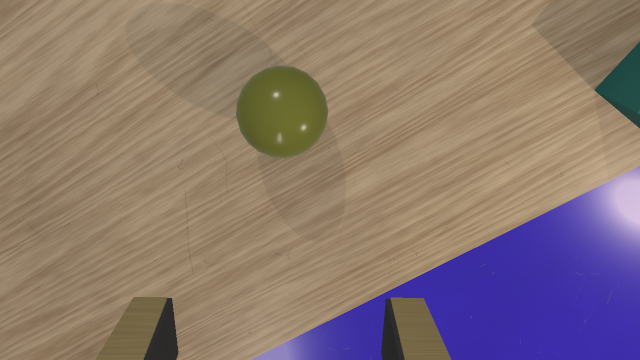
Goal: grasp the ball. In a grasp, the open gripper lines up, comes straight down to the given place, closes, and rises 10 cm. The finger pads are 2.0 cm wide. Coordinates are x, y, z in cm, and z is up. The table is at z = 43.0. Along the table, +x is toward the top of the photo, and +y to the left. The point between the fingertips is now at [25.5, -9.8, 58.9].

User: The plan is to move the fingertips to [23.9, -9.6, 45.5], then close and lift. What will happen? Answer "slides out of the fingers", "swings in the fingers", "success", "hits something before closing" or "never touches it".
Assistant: never touches it

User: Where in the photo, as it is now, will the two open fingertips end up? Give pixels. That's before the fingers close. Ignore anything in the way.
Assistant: [231, 182] and [344, 183]

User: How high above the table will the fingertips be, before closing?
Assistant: 2.5 cm
